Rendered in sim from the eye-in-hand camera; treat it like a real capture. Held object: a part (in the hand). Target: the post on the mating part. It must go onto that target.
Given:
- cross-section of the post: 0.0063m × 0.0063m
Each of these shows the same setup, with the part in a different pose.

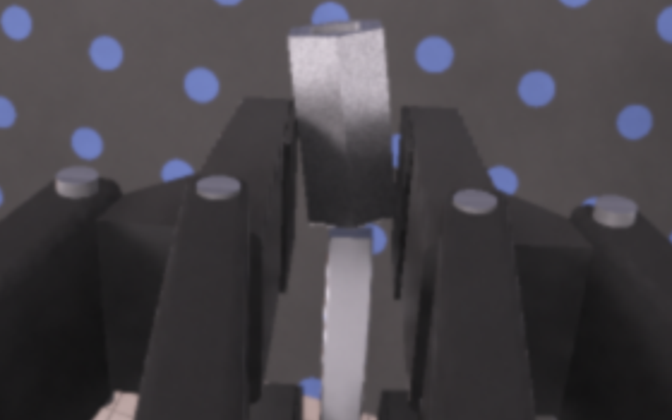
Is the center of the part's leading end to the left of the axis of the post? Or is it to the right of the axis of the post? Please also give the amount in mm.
0.0 mm
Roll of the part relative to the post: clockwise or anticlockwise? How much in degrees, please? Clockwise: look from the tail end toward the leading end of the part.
anticlockwise, 1.5°
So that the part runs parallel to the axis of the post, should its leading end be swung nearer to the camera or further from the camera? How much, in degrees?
nearer, 5.2°
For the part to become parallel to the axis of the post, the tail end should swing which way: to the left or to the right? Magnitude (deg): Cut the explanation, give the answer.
right, 8.1°
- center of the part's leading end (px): (352, 211)
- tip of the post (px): (351, 231)
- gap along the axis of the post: 3.0 mm

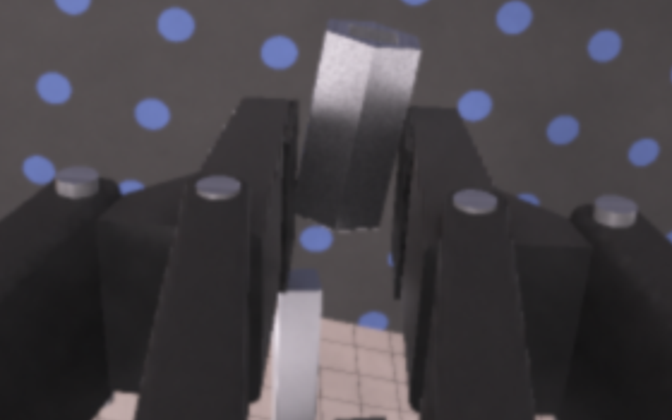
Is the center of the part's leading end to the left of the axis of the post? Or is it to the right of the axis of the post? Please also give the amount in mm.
right, 5.0 mm
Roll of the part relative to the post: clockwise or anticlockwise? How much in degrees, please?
clockwise, 10.5°
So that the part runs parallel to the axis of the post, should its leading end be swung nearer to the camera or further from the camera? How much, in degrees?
further, 1.3°
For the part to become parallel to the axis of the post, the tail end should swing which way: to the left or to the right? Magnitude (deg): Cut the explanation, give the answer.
left, 8.4°
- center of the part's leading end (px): (335, 211)
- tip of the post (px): (297, 280)
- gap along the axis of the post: 9.5 mm

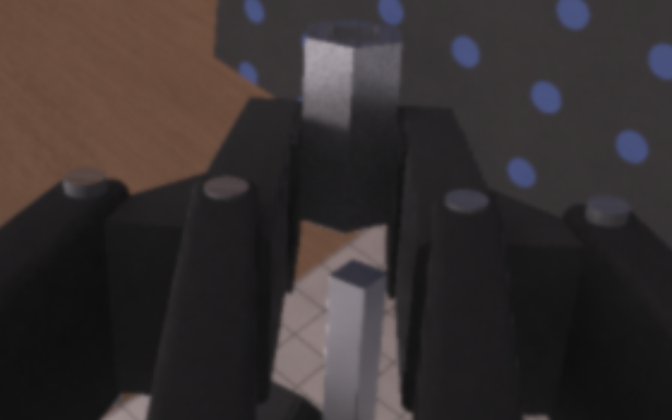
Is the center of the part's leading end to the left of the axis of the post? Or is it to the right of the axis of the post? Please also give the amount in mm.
left, 2.5 mm
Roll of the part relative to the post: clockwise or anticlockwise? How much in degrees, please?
anticlockwise, 34.1°
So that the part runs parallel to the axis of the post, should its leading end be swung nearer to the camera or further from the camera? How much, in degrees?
0.0°
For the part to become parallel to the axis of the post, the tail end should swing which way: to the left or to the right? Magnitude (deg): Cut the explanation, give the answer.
0.0°
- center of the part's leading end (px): (344, 211)
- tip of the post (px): (358, 273)
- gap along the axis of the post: 8.4 mm

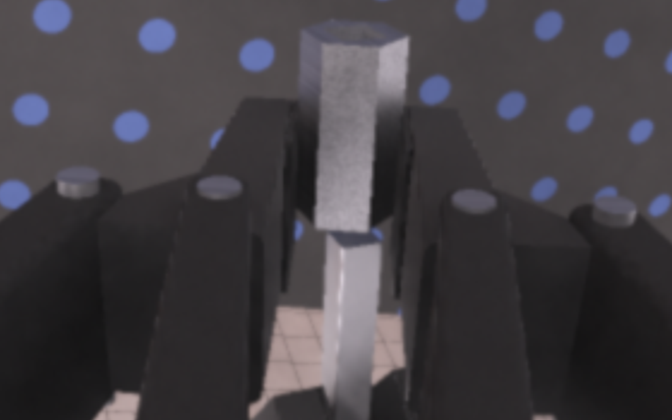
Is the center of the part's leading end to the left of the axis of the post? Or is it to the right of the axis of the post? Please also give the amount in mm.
left, 1.6 mm
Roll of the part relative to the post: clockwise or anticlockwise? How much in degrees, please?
anticlockwise, 2.6°
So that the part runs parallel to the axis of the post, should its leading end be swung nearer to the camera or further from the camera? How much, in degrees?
further, 0.5°
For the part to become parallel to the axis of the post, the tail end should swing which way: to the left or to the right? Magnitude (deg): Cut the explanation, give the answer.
left, 0.4°
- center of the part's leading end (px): (344, 211)
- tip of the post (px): (354, 236)
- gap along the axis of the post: 4.3 mm

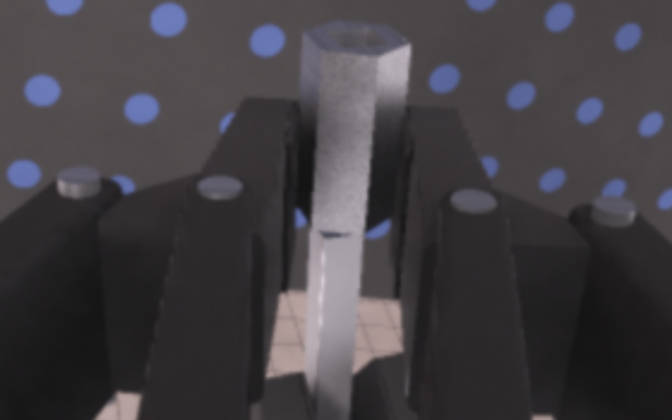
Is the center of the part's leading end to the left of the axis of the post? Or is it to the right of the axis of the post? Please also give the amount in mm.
right, 0.9 mm
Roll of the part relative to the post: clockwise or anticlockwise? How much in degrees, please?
anticlockwise, 0.7°
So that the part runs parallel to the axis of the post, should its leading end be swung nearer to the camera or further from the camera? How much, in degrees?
nearer, 2.5°
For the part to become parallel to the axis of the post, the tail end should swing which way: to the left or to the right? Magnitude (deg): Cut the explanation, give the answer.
left, 0.5°
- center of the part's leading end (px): (343, 211)
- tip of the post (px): (336, 226)
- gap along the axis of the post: 4.4 mm

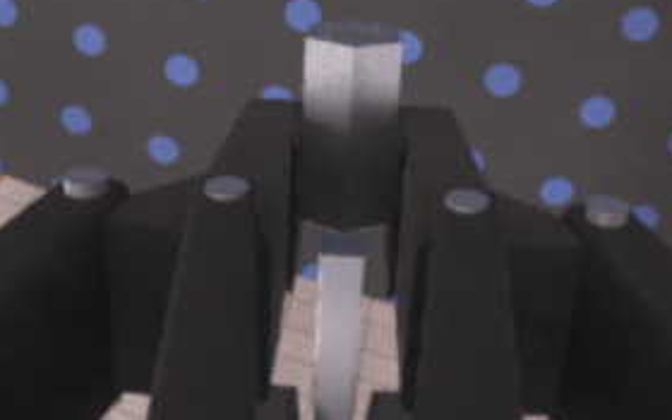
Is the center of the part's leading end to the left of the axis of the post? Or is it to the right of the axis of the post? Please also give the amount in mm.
0.0 mm
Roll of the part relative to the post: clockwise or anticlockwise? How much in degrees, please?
0.0°
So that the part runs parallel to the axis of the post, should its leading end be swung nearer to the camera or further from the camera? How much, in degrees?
0.0°
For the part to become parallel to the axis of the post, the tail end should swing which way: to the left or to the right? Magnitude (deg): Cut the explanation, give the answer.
0.0°
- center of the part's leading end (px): (344, 211)
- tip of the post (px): (342, 246)
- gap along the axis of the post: 5.6 mm

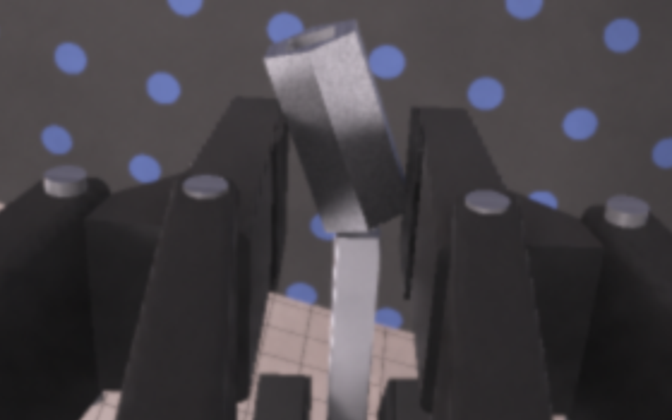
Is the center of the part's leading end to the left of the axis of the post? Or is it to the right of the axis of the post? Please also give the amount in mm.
right, 1.3 mm
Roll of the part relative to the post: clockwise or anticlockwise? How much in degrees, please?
clockwise, 2.1°
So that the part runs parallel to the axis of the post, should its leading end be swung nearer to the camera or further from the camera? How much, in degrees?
nearer, 1.2°
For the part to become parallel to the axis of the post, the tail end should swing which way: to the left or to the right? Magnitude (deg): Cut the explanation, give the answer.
right, 20.3°
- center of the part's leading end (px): (368, 211)
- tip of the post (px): (358, 229)
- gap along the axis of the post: 2.9 mm

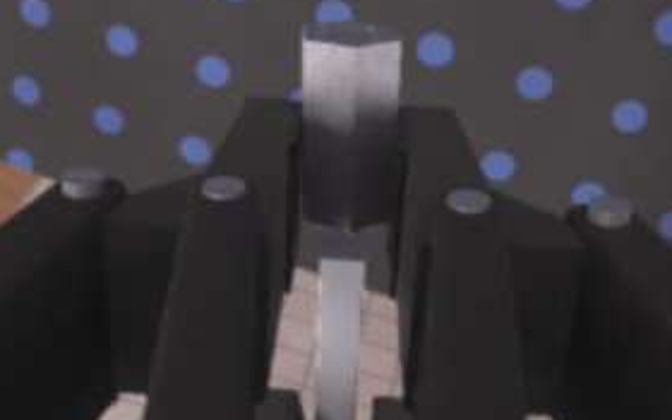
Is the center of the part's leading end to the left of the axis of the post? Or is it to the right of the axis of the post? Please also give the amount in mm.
right, 0.1 mm
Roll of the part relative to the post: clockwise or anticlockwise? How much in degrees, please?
anticlockwise, 8.5°
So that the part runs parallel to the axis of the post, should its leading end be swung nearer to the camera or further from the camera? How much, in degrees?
nearer, 0.1°
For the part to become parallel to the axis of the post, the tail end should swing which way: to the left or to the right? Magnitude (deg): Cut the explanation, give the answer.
right, 1.1°
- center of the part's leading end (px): (346, 211)
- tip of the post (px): (343, 250)
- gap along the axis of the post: 5.6 mm
